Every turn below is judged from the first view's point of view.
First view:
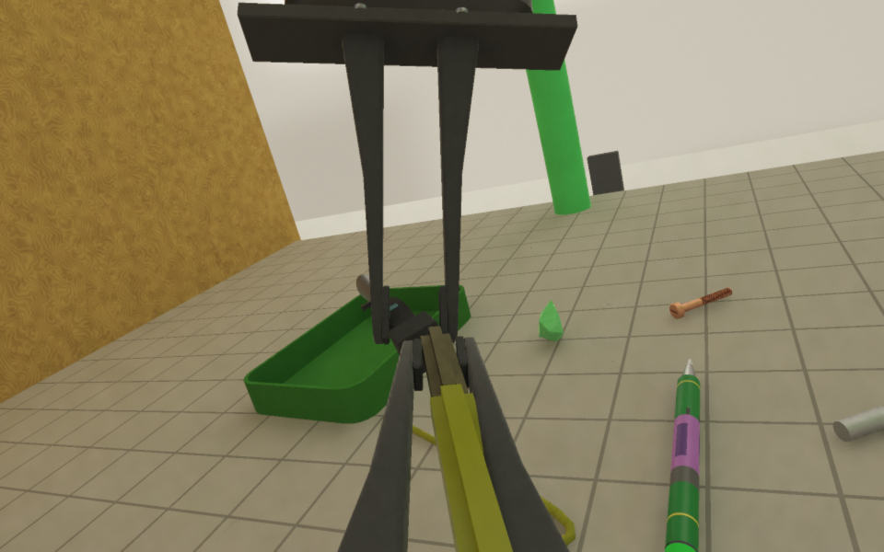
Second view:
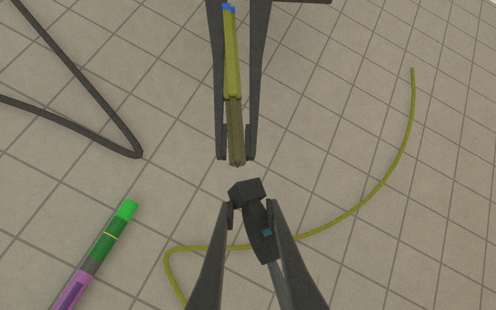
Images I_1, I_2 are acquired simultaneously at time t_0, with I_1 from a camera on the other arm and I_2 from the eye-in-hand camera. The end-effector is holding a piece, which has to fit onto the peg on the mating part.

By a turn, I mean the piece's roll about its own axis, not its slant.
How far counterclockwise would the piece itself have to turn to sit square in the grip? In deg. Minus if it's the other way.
-25
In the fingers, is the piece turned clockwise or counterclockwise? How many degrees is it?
Counterclockwise, 25°
